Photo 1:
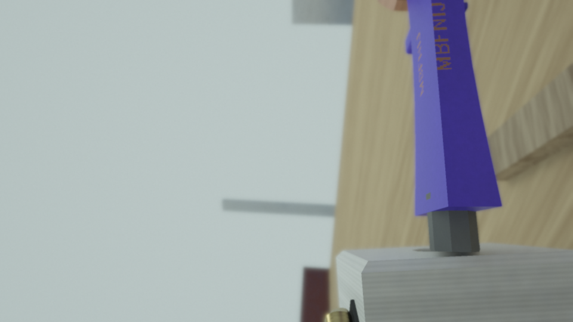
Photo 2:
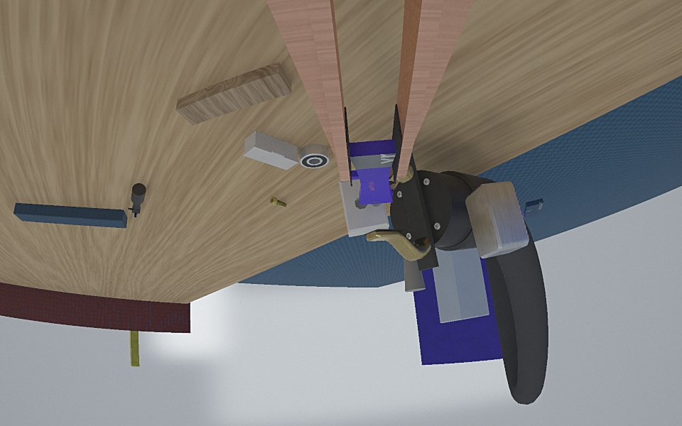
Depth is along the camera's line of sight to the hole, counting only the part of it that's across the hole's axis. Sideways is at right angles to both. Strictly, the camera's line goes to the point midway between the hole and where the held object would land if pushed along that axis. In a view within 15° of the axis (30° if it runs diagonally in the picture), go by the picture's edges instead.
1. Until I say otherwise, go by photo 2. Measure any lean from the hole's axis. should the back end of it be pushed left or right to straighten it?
right
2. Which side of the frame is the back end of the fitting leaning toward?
Left
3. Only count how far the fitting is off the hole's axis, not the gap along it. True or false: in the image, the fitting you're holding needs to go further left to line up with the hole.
True
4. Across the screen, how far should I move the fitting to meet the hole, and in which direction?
9.1 mm to the left
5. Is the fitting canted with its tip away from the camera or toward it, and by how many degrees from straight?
Tip toward the camera, 3°
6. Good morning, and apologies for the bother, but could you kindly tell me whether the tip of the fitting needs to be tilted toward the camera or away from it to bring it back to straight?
Away
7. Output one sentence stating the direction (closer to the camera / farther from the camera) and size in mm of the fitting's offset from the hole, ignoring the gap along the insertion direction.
The fitting is 0.9 mm farther from the camera.
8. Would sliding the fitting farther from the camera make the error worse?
Yes
